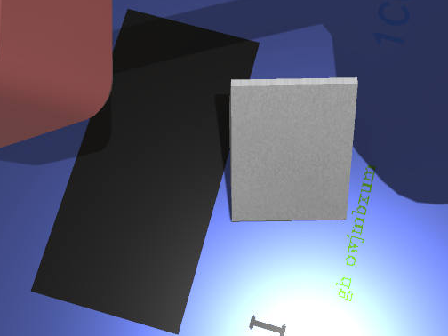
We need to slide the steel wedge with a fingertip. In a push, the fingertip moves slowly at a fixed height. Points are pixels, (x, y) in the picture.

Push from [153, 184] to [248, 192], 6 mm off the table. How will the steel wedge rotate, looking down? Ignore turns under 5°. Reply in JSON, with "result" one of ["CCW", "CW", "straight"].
{"result": "CCW"}
